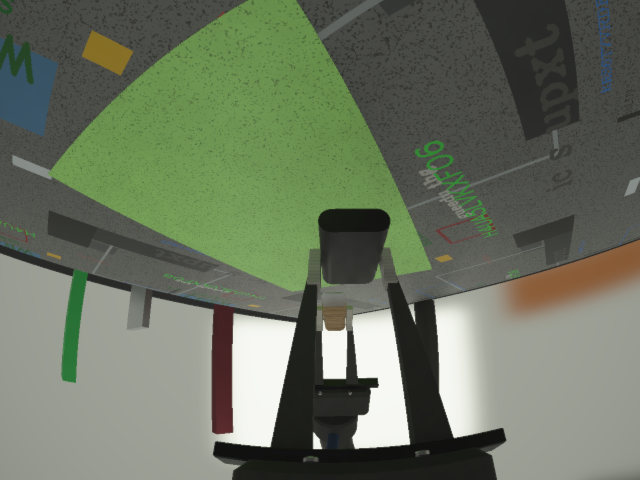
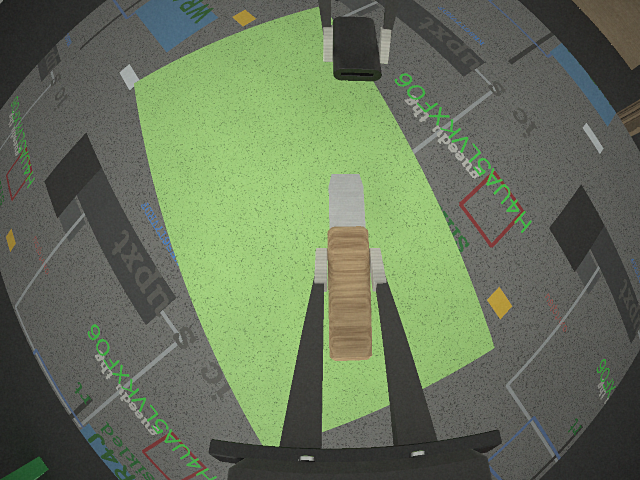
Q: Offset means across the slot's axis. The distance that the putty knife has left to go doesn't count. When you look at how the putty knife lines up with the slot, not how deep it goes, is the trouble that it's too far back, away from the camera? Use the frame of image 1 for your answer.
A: Yes
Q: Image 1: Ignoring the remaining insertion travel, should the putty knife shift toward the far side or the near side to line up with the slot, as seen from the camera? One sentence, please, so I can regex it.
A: It should shift toward the near side.
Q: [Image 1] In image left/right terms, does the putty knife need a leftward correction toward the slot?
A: No
